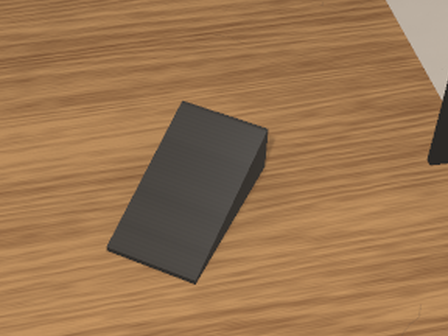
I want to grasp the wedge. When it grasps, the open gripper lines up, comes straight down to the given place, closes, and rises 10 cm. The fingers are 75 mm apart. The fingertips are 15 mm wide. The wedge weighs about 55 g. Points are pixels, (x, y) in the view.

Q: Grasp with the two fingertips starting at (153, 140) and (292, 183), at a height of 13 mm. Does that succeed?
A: Yes.
